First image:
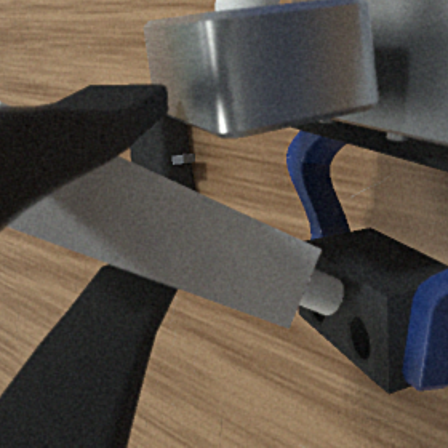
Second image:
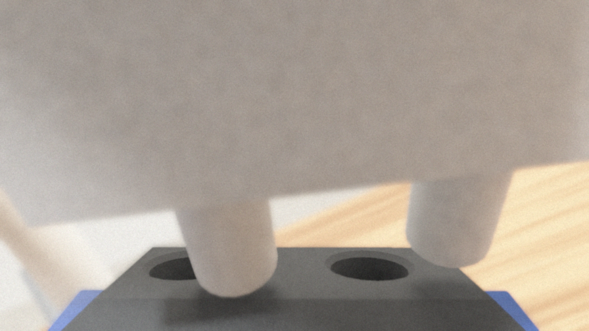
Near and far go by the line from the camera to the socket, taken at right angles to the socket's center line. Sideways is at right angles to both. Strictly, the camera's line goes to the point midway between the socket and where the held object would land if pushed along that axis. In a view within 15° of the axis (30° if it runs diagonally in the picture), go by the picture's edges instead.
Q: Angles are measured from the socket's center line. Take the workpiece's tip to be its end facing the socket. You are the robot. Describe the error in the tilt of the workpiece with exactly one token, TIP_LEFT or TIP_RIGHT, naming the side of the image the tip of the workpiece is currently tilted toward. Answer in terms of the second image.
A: TIP_RIGHT
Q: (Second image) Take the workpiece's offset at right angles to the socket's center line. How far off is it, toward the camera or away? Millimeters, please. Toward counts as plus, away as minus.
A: +6.9 mm
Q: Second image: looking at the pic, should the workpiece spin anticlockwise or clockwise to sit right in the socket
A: clockwise
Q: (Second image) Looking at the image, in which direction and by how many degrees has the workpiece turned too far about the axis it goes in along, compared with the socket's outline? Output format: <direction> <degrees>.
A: counterclockwise 4
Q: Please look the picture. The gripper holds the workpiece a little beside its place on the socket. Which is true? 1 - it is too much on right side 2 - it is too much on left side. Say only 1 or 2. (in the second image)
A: 1
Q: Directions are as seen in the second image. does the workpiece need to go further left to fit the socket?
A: yes
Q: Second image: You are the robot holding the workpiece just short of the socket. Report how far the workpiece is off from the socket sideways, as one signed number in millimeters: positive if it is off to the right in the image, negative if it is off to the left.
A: +7.0 mm
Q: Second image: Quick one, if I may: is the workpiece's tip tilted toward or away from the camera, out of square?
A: Away
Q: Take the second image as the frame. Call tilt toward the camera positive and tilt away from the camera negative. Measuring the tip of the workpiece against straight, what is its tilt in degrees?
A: -32°
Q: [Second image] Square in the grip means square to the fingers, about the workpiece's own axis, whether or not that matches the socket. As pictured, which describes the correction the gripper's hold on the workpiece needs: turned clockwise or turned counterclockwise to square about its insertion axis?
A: It needs to be turned clockwise.
